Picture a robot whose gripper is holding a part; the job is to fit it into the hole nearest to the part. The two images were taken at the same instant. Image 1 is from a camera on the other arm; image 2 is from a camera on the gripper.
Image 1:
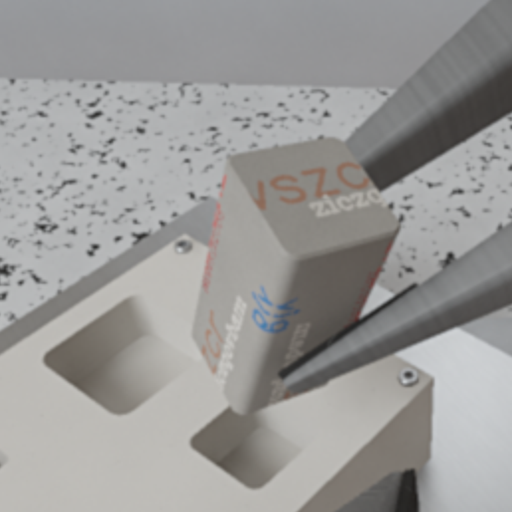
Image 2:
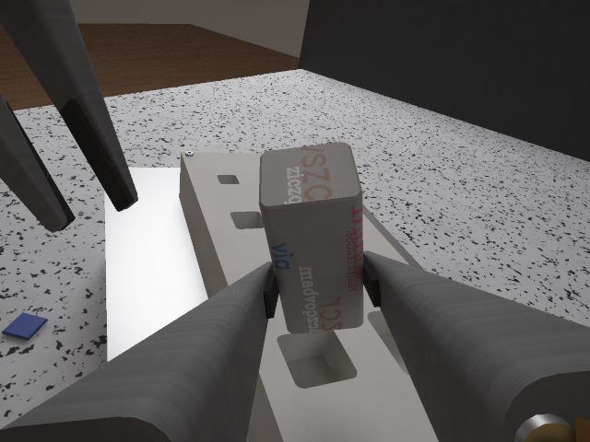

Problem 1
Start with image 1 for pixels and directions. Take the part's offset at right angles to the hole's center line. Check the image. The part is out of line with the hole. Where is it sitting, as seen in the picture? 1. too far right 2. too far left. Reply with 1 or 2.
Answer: 1

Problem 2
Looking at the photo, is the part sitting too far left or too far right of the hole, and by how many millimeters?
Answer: Too far right, 5.5 mm

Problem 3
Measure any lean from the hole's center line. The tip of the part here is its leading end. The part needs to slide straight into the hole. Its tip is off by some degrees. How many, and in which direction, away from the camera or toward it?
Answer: 13 degrees, away from the camera.

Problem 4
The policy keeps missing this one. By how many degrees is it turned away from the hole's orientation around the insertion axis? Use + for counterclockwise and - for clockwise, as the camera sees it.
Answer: -18°

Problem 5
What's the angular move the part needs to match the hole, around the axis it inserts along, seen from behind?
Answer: 18 degrees counterclockwise

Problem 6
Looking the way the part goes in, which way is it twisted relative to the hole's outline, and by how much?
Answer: Clockwise, 18°

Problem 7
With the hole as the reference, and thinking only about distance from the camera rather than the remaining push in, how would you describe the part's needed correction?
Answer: Further from the camera

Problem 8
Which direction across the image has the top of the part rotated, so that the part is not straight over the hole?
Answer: Right

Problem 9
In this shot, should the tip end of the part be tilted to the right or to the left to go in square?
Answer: It should be tilted to the right.

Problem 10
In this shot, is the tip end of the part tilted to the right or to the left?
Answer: It's tilted to the left.
